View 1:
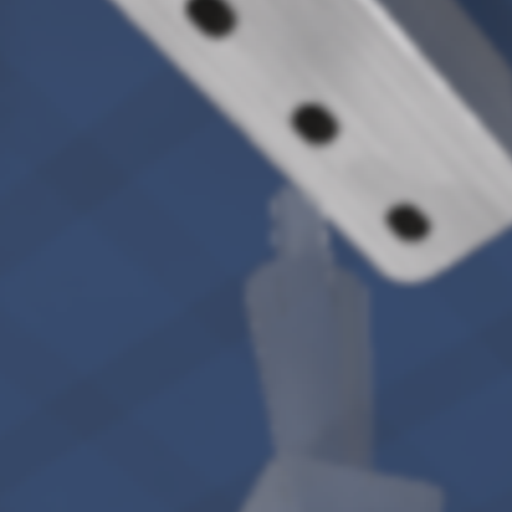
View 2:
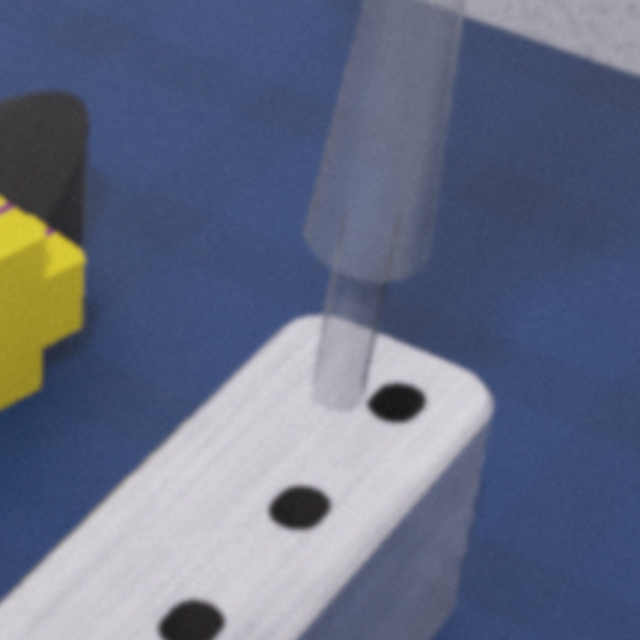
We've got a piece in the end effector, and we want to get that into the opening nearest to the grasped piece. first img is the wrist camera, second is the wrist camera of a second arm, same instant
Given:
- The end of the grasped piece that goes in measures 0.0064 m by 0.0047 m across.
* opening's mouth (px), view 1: (315, 124)
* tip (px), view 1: (297, 203)

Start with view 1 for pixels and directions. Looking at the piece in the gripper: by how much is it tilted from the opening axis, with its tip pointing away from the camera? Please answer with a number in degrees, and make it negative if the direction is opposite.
-5.4

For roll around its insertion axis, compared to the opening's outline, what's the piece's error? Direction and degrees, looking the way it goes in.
Counterclockwise 28.2°

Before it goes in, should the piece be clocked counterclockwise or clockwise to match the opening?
clockwise

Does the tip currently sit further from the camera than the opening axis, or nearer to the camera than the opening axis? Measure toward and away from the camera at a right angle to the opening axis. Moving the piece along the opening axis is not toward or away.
further

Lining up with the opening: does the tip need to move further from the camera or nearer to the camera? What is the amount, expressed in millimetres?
1 mm nearer
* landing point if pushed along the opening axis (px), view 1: (299, 132)
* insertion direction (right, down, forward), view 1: [0.00, -0.72, 0.69]
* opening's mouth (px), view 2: (299, 507)

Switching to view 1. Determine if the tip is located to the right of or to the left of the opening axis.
left

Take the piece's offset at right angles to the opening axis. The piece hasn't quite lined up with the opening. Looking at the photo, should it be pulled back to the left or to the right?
It should be pulled back to the right.
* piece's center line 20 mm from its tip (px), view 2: (375, 199)
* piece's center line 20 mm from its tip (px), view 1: (309, 319)
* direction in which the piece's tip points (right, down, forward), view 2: [-0.07, 0.83, 0.55]
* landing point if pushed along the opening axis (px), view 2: (318, 519)
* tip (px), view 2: (336, 393)
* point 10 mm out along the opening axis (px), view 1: (314, 169)
